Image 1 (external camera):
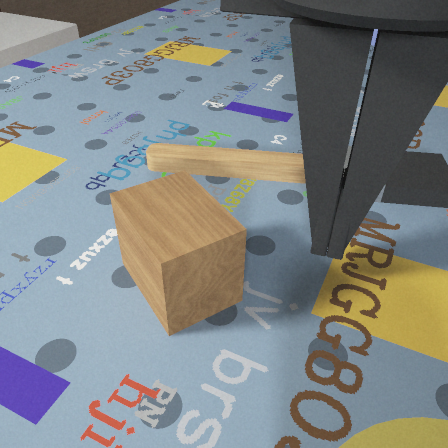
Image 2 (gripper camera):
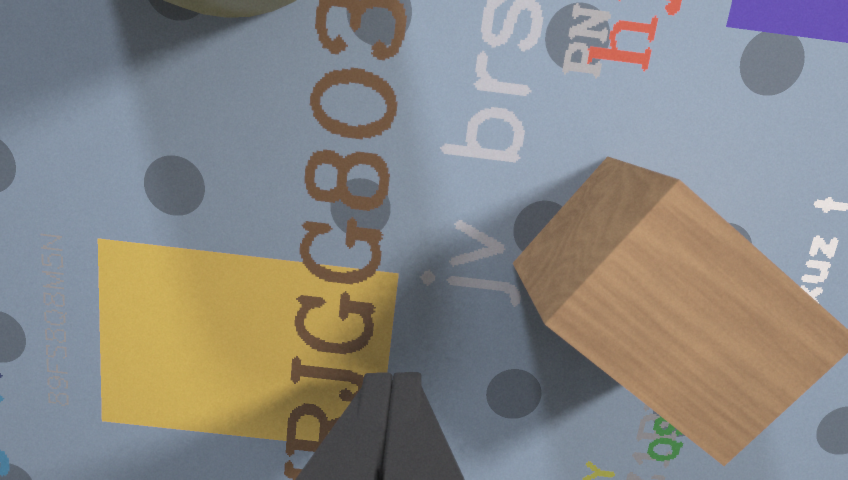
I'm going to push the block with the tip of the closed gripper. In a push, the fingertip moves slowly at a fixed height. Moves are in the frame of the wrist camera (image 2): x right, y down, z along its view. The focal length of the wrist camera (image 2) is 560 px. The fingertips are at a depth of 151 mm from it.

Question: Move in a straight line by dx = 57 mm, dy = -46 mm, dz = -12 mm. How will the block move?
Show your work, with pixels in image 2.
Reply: The push goes from (393, 403) to (622, 230).
In image 2, it goes mostly right.
The center of mass is at (660, 296). Projected to the push's height, it's at (650, 287).
The push's line passes above the center of mass.
Pushing right, above the center of mass, turns it clockwise.
Answer: It slides, and turns clockwise by about 55° (seen from above).

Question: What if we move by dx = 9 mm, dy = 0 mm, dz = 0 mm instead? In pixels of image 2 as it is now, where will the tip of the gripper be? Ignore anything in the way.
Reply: (427, 403)
